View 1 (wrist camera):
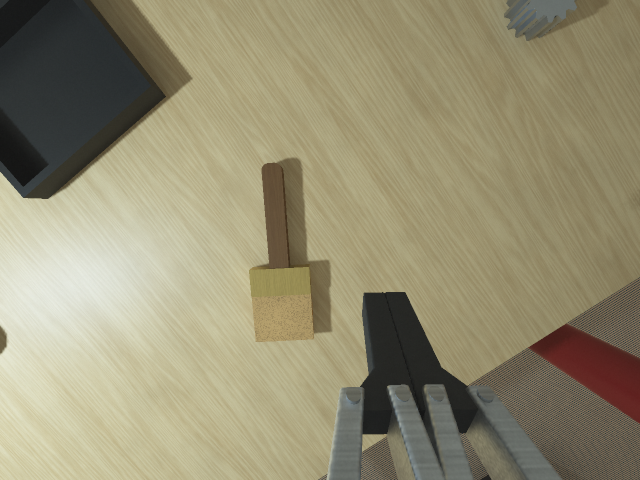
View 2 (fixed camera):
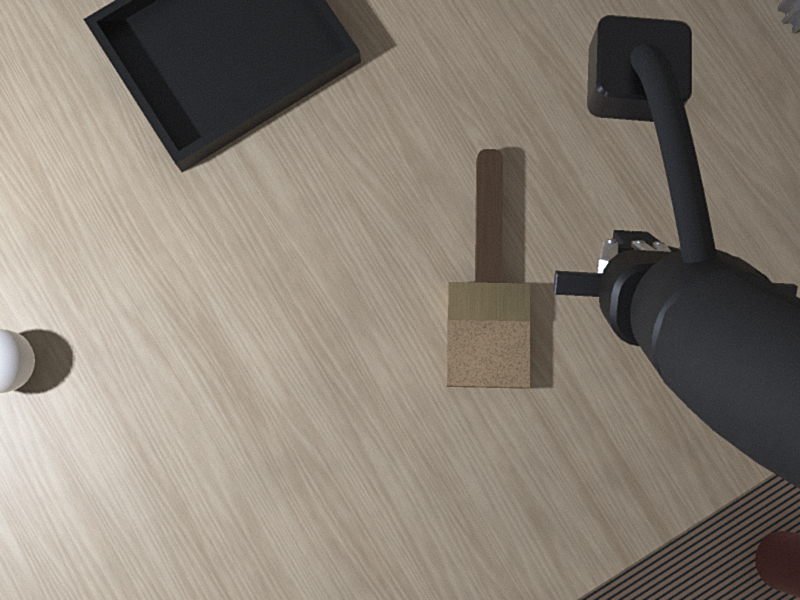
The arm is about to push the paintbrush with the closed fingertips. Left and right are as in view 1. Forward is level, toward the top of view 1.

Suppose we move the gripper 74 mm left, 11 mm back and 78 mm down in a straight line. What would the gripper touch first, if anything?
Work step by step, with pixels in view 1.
Path of the gripper's tip: (383, 303) to (266, 281)
Height above the table: 127 mm to 50 mm
Nothing is in the way.
Answer: Nothing
